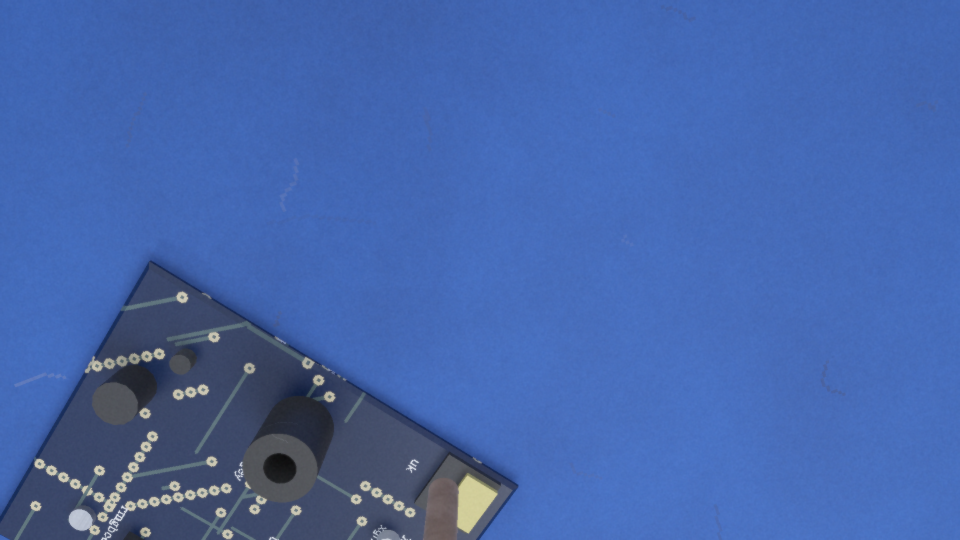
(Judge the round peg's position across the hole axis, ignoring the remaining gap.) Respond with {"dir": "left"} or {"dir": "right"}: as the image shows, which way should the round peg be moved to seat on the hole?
{"dir": "left"}

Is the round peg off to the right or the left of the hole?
It's off to the right.
